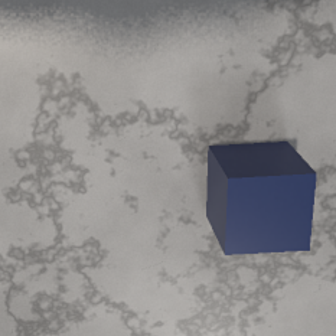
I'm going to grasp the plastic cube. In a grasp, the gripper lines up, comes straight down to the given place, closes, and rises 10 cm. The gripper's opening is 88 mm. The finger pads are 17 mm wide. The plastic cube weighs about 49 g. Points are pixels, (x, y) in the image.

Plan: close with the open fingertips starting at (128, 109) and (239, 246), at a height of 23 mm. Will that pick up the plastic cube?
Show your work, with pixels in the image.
Way in: a finger hits the plastic cube at (264, 253).
Answer: No
